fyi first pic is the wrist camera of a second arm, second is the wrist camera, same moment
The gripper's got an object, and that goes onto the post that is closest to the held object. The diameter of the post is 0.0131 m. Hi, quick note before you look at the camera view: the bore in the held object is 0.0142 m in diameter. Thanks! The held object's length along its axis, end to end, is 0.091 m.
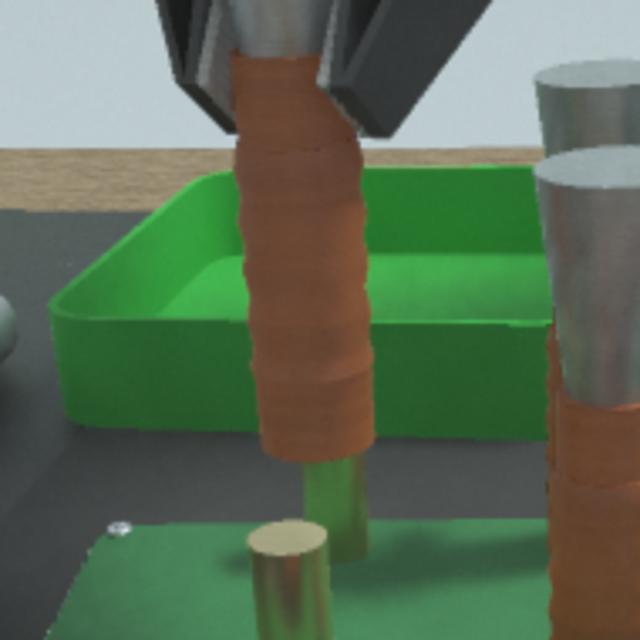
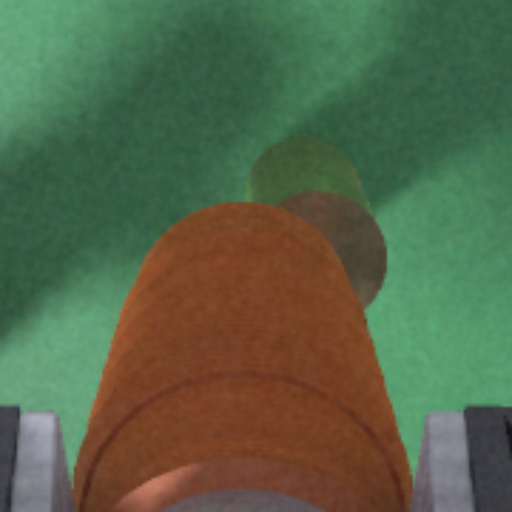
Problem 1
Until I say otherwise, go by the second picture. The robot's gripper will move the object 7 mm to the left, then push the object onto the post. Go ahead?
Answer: No. That move goes the wrong way. Move the object 7 mm to the right. Then push it straight on.
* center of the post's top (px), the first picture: x=287, y=537
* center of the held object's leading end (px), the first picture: x=318, y=441
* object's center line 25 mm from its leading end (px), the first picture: x=306, y=284
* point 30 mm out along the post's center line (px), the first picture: x=272, y=361
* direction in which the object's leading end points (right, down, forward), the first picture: [0.07, 0.84, 0.53]
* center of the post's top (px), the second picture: x=316, y=261
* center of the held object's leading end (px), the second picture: x=242, y=309
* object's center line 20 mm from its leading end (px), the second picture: x=242, y=382
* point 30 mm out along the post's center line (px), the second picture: x=335, y=351
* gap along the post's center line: 18 mm
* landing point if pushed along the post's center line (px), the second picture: x=242, y=262
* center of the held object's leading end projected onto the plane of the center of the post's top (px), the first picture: x=325, y=542
